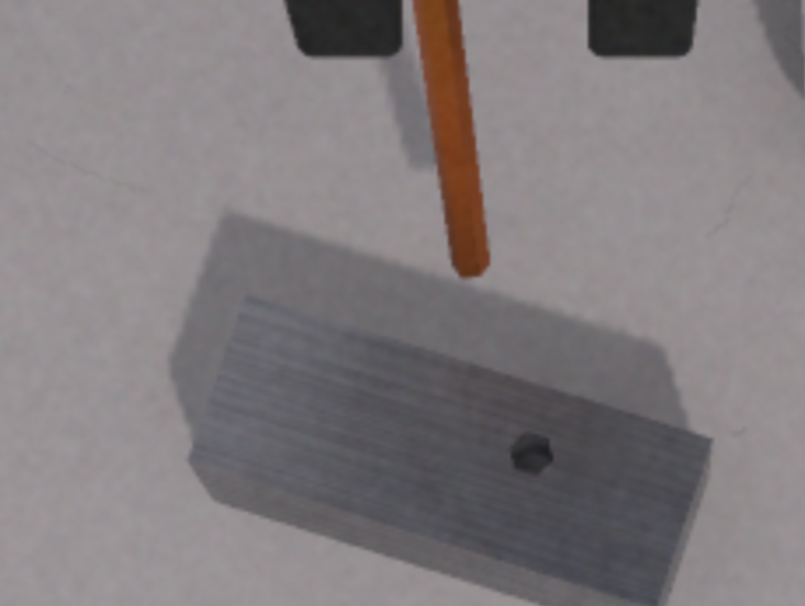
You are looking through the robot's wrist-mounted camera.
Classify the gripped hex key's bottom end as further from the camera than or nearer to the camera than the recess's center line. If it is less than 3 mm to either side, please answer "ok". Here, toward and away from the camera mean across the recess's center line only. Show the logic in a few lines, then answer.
Tip at (471, 266), recess at (531, 453)
Gap along the axis ≈ 2.8 mm
Pushed straight in, it lands at (473, 280)
Its miss has a component of 180.2 px further from the camera
Scale that way ≈ 9.06 px/mm
Offset = 180.2 / 9.06 = 19.9 mm
So: further
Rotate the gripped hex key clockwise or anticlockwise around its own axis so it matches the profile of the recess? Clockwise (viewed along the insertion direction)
clockwise
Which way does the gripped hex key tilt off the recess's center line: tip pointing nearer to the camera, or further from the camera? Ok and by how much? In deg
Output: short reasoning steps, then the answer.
Tip at (471, 266)
20 mm back along its center line: (448, 93)
If it were straight, that would be at (450, 150)
The difference has a component of 63.9 px further from the camera
At about 10.24 px/mm, that's 63.9 / 10.24 = 6.2 mm
Its upper end leans asin(6.2 / 20) = 18° that way, so its tip points nearer to the camera
So: 18° nearer
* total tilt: 18°
